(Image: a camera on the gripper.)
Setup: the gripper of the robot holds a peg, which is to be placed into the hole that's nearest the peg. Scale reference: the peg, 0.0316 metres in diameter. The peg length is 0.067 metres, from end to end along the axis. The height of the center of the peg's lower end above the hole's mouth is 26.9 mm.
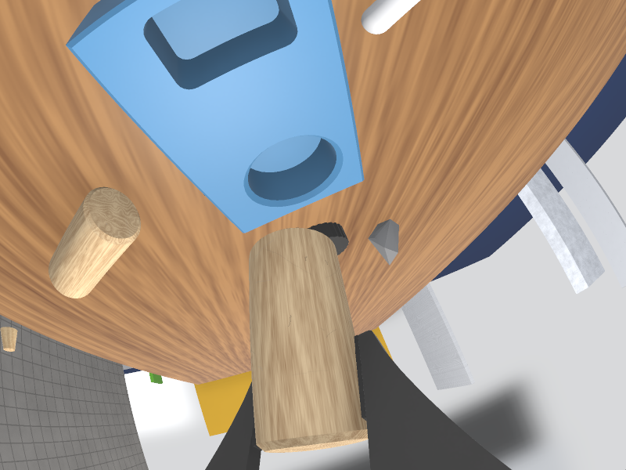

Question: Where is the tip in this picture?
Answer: (292, 254)

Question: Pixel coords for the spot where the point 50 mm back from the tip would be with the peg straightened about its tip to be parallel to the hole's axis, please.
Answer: (342, 387)

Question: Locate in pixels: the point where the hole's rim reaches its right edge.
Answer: (338, 158)

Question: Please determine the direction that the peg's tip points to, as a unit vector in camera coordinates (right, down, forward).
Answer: [-0.13, -0.74, 0.66]

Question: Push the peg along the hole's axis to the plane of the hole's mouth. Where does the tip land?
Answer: (272, 197)

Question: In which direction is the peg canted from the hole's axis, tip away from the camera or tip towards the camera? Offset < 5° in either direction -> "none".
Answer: Away

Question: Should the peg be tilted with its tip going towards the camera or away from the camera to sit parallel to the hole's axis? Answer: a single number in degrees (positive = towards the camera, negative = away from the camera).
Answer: 16

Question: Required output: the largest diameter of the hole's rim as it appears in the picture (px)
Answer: 94 px

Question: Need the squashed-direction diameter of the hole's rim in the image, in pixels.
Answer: 58 px

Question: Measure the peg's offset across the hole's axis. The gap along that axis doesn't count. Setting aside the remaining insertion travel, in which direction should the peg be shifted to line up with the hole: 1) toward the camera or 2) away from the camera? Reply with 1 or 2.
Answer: 1

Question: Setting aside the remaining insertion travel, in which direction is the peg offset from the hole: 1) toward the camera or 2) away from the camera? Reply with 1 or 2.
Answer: 2

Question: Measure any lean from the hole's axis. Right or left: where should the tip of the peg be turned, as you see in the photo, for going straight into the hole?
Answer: left

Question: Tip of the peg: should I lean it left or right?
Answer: Left.

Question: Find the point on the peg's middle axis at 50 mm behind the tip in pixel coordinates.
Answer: (309, 391)
